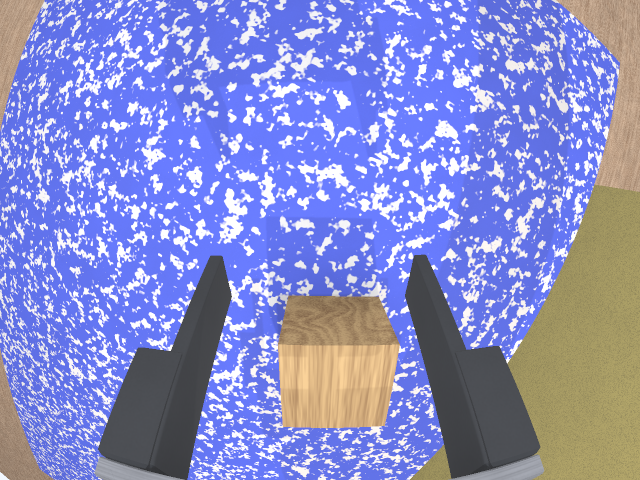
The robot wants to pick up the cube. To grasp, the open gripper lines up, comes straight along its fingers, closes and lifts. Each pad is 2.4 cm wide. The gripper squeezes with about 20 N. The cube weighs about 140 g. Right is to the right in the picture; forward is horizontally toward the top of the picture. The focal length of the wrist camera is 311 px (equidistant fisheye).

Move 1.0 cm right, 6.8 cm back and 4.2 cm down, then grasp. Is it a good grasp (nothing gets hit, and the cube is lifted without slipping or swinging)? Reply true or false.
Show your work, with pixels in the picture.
Open fingertips: [272, 352] and [393, 351]
Their height above the table: 2.8 cm
Way in: clear.
The fingers overlap it by 4.0 cm from their tips.
Width at the pads: 6.2 cm
Once gripped, the pads press on it head-on.
Weight: about 140 g
Center of mass: [334, 359]
The pads can hold that.
Answer: true

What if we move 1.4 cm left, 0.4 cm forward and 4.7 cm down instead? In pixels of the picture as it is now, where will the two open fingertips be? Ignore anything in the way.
[225, 240] and [361, 239]

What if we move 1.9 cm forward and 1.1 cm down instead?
[231, 226] and [404, 226]

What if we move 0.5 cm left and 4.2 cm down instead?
[240, 250] and [380, 249]

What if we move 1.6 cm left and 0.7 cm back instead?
[196, 288] and [371, 290]

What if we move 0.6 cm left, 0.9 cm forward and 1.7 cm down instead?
[225, 244] and [388, 244]

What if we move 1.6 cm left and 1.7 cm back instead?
[199, 308] and [370, 311]

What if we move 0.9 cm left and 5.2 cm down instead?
[237, 245] and [369, 245]

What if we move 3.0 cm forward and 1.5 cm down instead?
[232, 202] and [403, 202]
